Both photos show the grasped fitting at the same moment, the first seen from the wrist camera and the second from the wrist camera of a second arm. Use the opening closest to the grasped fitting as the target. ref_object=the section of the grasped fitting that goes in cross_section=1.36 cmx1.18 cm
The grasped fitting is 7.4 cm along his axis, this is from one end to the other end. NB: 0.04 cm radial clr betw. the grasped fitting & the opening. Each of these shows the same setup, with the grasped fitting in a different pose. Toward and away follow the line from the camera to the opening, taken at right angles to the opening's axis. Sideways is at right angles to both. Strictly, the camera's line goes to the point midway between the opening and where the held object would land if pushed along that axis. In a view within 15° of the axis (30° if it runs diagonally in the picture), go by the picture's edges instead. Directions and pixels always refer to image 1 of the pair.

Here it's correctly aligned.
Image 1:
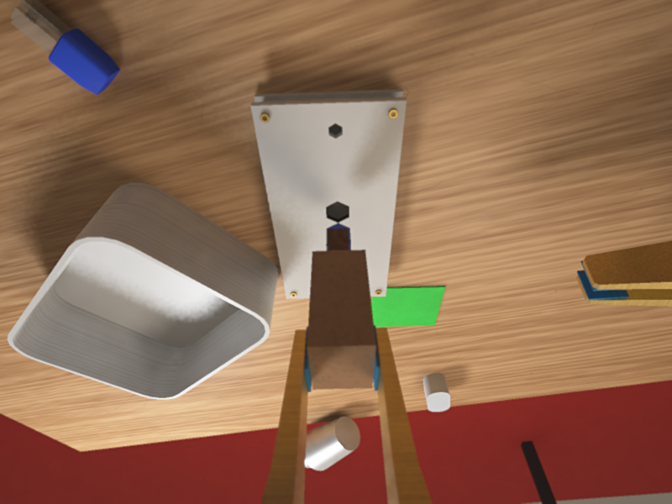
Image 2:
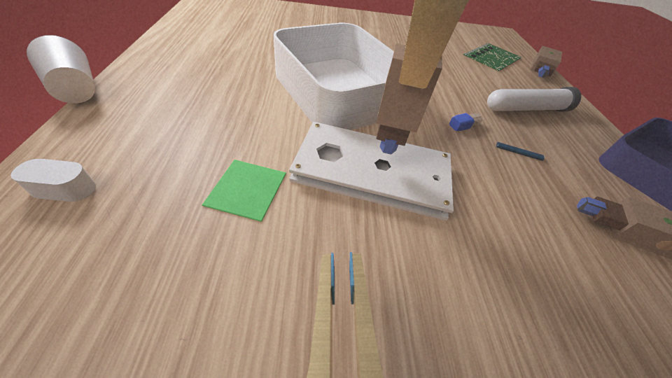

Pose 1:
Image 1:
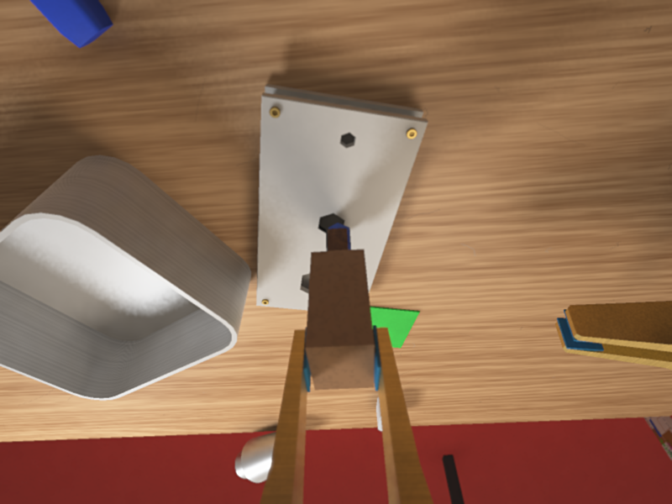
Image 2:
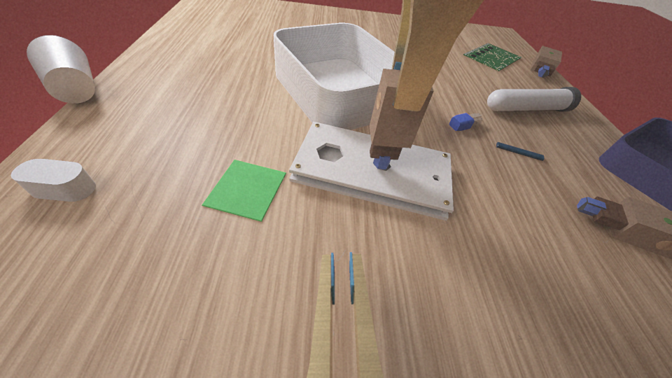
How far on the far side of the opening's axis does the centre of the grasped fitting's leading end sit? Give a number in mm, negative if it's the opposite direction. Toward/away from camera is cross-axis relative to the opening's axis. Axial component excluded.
2.6
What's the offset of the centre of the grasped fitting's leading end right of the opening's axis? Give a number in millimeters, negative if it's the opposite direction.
3.6
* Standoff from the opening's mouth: 3.6 mm

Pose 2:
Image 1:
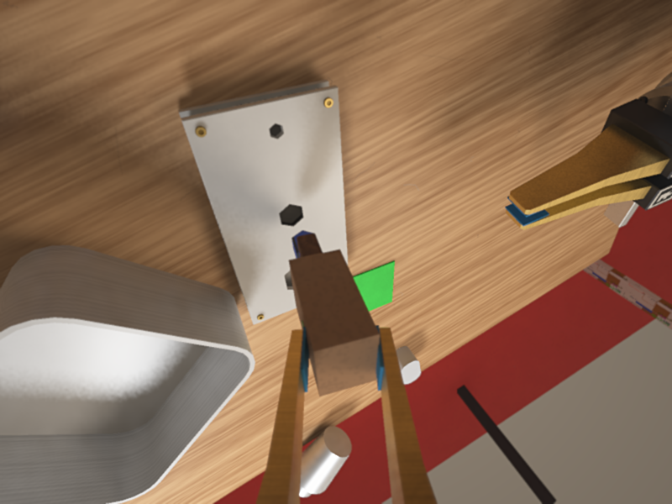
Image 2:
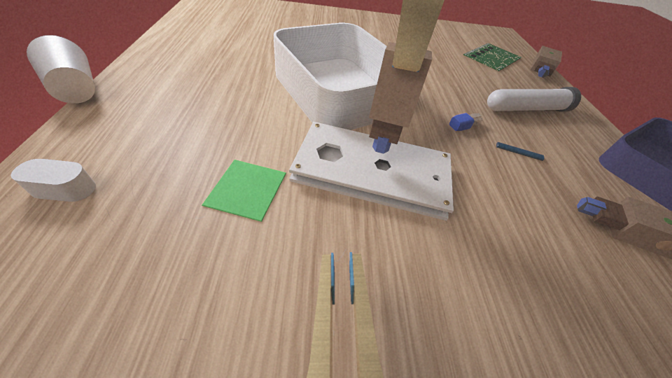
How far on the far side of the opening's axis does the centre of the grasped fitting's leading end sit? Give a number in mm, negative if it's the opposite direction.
5.3
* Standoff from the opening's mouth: 15.5 mm
